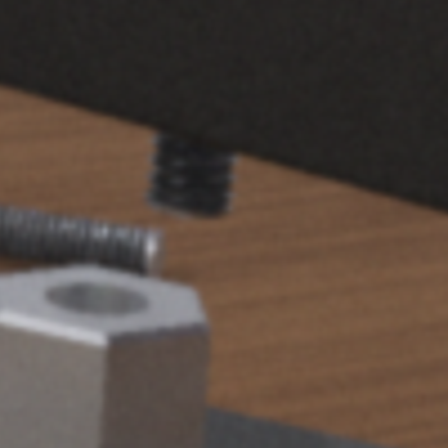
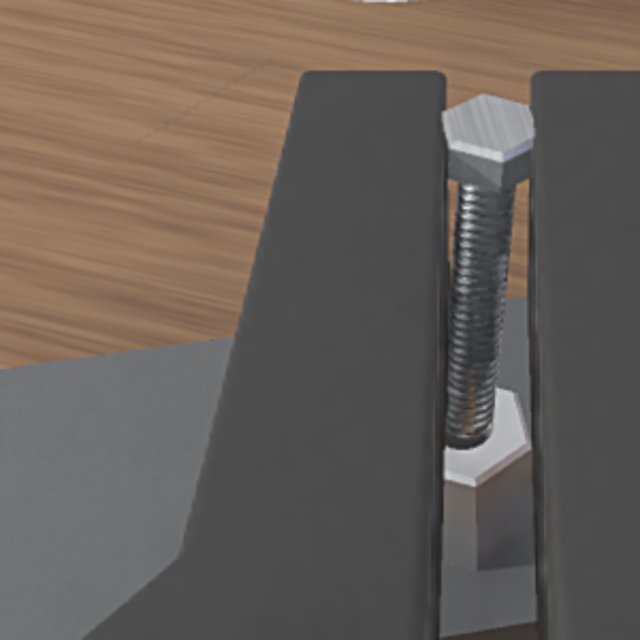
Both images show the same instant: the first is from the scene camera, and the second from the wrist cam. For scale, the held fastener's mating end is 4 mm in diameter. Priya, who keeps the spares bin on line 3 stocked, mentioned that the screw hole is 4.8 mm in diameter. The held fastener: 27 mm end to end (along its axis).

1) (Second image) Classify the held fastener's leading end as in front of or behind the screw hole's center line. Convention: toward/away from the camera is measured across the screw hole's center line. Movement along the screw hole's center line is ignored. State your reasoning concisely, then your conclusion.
The second image: lower end at [466, 419], screw hole at [462, 425]
The first image: lower end at [187, 208], screw hole at [97, 299]
Let g be the gap along the axis, d the offset away from the second image's camera, and s the offset to the right in the second image
s ≈ 0.3 mm
In the second image it looks 0.4 mm out along the axis: 0.68 g + 0.73 d = 0.4
In the first image it looks 4.3 mm out along the axis: 0.96 g + 0.16 d + 0.24 s = 4.3
Solving: g = 5.1 mm, d = -4.2 mm
Answer: In front
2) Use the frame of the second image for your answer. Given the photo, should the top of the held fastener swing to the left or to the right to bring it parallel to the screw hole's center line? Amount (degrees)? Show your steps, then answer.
Lower end at [466, 419]
20 mm back along its center line: [485, 204]
If it were straight, that would be at [464, 204]
The difference has a component of 20.6 px to the right
At about 14.96 px/mm, that's 20.6 / 14.96 = 1.4 mm
Its top leans asin(1.4 / 20) = 4° that way, so its lower end points to the left
Answer: Left, 4 deg
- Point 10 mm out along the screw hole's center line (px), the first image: [112, 82]
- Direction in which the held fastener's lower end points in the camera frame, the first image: [-0.10, 0.99, 0.12]
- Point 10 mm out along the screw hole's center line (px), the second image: [461, 327]
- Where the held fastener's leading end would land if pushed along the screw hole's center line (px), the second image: [467, 469]
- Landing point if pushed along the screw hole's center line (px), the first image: [179, 320]
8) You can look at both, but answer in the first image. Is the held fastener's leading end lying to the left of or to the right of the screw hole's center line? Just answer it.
Right
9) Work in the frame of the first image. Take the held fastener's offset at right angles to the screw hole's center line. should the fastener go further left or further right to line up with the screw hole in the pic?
further left
